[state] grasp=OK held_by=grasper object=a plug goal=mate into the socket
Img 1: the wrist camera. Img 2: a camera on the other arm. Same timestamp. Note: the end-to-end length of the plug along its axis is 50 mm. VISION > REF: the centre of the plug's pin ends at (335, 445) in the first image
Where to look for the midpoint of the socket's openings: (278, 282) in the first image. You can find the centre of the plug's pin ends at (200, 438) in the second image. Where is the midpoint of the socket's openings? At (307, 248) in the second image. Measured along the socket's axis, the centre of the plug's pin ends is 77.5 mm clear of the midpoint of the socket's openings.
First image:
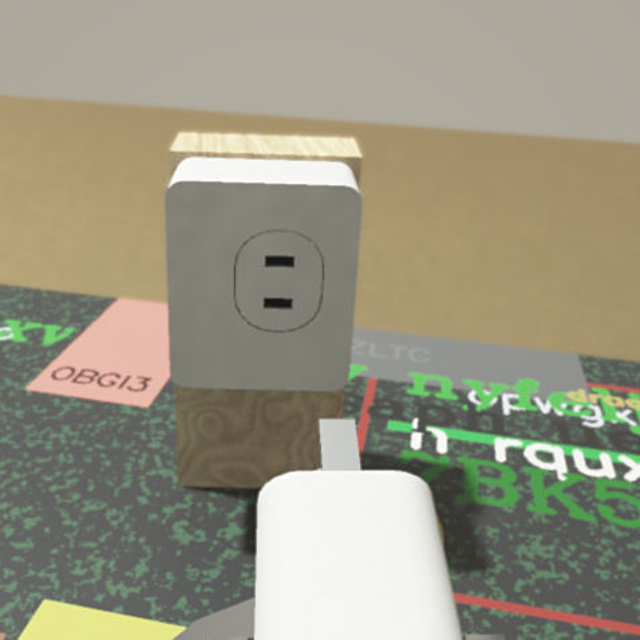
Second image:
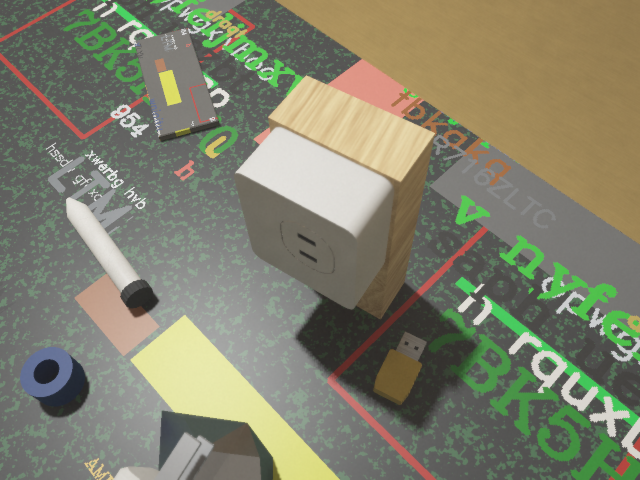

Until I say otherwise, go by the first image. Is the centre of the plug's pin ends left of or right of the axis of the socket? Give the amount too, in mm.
10 mm right
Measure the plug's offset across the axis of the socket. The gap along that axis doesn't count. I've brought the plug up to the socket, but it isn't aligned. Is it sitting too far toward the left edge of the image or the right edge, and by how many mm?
The right edge, 10 mm
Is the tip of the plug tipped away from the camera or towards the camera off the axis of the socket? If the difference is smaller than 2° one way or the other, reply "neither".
Towards
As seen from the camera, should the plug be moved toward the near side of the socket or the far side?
near
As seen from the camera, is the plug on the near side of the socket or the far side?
far
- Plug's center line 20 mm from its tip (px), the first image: (343, 536)
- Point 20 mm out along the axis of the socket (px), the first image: (279, 313)
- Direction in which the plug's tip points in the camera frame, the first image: [-0.02, -0.55, 0.83]
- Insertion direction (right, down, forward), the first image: [-0.02, -0.38, 0.92]
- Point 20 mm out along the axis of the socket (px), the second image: (277, 288)
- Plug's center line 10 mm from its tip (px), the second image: (182, 466)
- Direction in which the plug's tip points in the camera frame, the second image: [0.52, -0.82, 0.25]
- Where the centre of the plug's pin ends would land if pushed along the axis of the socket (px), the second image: (329, 260)
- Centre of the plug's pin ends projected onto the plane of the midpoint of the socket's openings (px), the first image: (315, 283)
